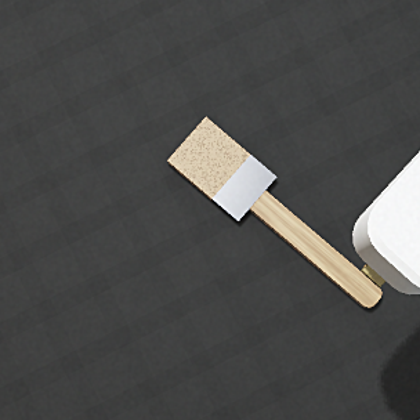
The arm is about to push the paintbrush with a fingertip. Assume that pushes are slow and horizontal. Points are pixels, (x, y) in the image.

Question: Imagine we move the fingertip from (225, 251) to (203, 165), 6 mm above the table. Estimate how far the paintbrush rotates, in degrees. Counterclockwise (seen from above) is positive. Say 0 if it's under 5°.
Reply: -12
